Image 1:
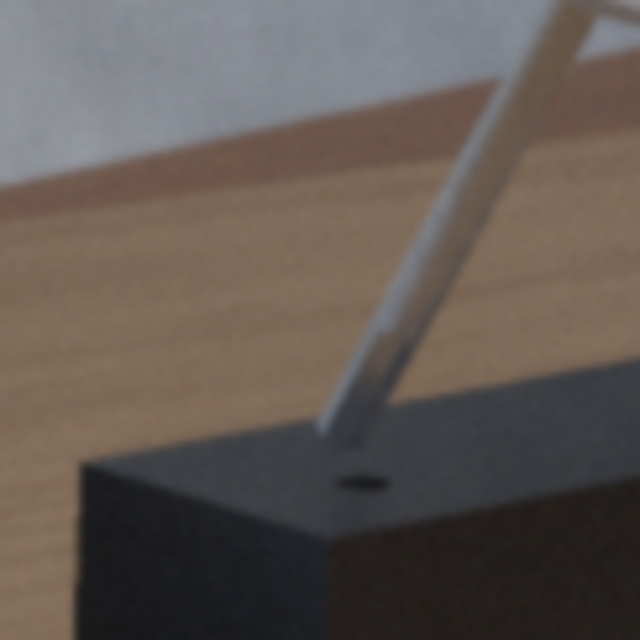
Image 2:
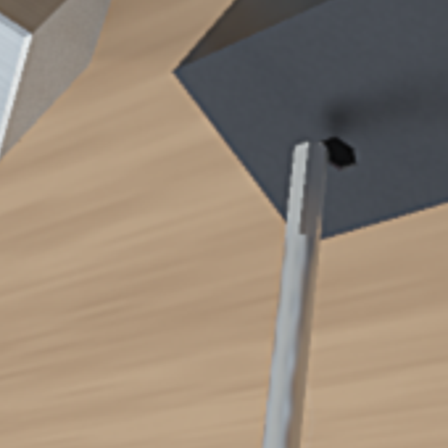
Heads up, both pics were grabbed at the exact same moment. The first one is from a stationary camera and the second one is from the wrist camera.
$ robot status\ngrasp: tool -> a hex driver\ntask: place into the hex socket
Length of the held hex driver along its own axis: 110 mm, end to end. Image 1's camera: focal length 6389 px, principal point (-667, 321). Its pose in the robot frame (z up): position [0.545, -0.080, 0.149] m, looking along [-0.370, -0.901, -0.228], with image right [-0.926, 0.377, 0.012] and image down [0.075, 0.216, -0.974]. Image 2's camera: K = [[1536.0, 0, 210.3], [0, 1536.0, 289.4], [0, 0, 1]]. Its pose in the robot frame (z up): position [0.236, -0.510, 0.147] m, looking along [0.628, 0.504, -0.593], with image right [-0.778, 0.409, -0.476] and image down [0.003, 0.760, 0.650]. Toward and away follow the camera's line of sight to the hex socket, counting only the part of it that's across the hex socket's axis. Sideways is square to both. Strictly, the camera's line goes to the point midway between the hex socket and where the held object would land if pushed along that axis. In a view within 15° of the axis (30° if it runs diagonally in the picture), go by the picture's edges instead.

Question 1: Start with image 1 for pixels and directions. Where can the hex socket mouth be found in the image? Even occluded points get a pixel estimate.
(364, 482)
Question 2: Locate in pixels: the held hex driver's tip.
(338, 438)
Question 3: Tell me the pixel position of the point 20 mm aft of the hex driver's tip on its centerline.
(461, 213)
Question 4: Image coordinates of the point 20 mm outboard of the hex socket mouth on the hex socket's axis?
(379, 191)
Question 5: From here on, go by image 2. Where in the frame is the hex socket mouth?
(337, 153)
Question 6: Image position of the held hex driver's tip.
(312, 148)
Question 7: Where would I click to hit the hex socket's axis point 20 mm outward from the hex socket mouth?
(245, 283)
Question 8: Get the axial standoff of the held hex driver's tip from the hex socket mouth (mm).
3 mm
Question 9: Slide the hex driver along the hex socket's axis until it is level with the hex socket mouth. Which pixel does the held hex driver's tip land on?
(323, 133)
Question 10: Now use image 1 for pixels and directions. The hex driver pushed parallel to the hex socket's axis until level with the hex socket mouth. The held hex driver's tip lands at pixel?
(336, 474)
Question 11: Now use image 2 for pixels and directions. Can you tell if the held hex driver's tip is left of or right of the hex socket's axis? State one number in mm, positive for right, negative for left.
-2
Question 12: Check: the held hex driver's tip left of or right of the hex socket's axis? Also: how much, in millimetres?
left, 2 mm
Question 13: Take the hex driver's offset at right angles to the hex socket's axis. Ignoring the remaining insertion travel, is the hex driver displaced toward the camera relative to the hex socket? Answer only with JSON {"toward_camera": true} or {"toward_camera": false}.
{"toward_camera": true}
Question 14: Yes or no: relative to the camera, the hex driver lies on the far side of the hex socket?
No
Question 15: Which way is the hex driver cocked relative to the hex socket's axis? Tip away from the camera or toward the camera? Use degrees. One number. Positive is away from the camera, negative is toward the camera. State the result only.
-13
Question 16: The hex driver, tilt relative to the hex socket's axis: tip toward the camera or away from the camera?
toward
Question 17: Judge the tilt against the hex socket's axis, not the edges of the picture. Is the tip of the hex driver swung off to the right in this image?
No.
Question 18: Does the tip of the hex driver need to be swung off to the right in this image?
Yes.
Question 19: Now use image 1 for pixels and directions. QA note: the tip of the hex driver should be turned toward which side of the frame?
Right
